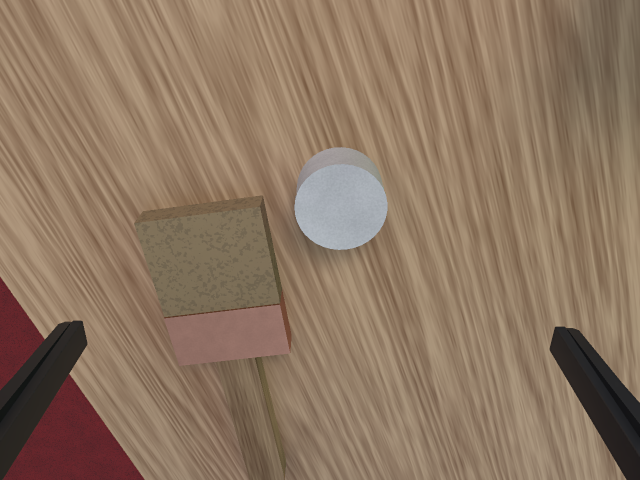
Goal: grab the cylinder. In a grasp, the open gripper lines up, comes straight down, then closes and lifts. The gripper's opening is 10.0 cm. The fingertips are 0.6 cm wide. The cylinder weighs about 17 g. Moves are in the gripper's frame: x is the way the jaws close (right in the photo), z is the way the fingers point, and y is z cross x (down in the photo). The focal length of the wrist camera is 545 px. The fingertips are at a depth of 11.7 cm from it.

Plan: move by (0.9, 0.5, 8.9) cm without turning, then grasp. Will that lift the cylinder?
No

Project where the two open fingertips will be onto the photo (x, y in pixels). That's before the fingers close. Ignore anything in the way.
(208, 197) and (482, 200)
